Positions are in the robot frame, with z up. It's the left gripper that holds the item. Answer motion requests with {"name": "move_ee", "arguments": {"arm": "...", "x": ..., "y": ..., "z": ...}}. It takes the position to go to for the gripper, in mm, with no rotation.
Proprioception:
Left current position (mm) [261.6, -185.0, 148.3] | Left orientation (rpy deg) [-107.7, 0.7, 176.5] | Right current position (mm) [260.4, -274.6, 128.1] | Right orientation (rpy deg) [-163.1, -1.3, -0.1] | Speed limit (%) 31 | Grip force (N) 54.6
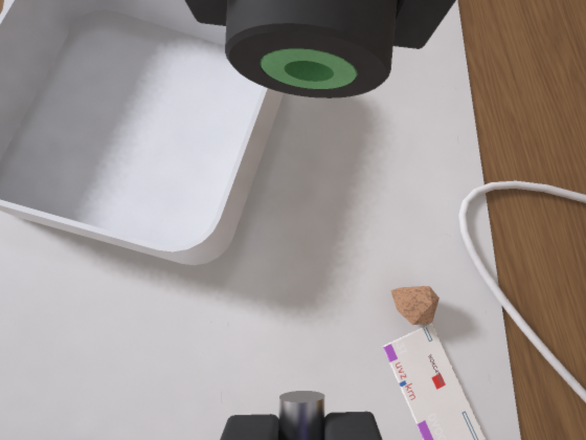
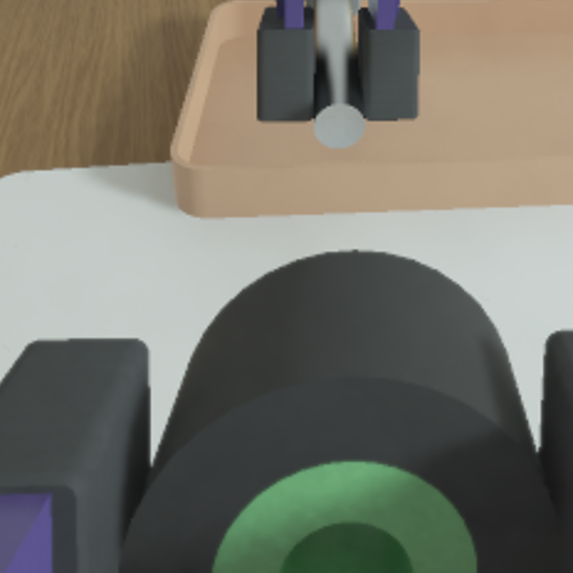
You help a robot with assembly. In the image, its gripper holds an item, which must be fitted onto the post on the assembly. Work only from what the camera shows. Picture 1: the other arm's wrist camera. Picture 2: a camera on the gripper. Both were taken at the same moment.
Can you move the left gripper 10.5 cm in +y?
{"name": "move_ee", "arguments": {"arm": "left", "x": 261.6, "y": -80.0, "z": 148.3}}
